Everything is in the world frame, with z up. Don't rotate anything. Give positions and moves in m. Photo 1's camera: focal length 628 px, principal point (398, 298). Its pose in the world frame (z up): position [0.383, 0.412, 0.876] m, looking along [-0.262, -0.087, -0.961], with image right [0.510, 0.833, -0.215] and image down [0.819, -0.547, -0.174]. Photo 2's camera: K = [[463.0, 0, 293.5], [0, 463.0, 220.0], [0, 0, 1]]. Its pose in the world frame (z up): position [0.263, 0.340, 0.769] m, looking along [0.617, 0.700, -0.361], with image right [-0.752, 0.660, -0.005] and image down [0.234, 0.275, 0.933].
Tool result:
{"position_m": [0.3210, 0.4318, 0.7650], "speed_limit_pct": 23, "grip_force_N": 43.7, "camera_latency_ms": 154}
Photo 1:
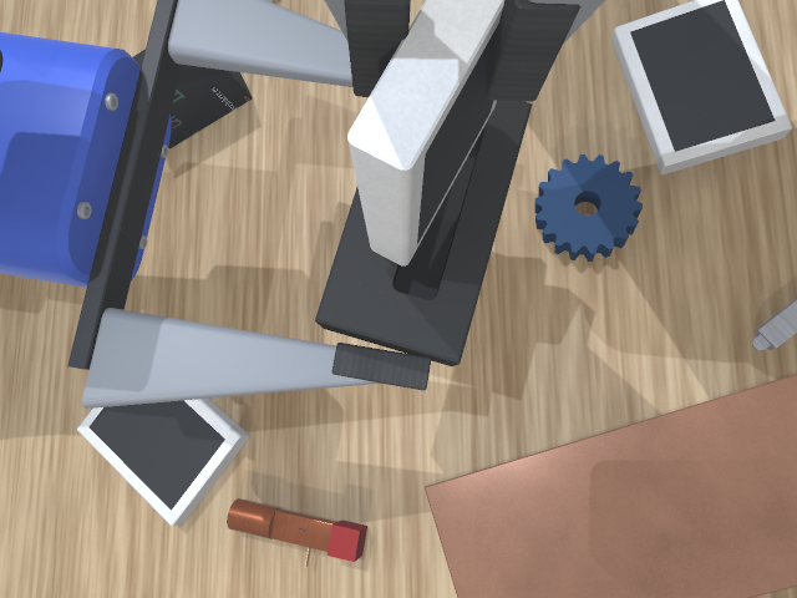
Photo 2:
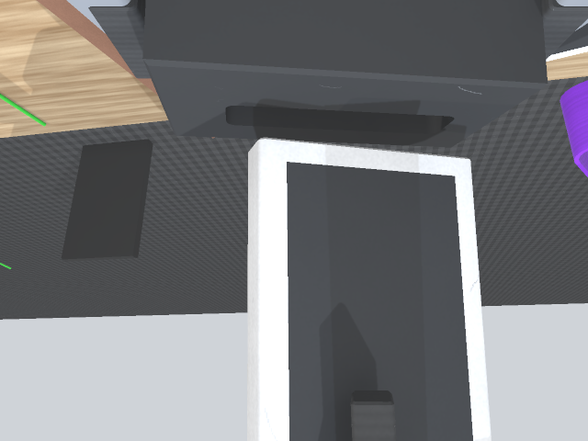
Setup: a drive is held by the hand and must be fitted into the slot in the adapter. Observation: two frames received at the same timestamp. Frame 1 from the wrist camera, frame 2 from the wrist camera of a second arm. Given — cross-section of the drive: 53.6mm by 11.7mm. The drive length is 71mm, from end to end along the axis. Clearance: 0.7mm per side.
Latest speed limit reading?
23%

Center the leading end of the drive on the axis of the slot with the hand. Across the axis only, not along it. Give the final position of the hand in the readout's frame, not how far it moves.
[0.3270, 0.4305, 0.7643]
